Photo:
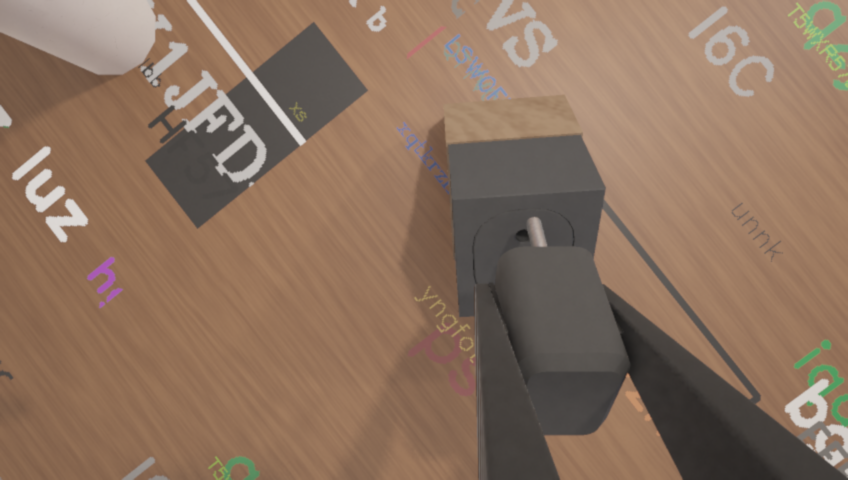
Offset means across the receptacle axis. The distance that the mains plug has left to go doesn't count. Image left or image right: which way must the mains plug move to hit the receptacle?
Image left
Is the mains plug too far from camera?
No
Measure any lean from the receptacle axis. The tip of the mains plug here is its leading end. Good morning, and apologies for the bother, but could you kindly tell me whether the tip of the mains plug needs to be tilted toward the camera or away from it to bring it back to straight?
Away
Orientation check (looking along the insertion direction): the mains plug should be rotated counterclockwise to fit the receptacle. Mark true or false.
True
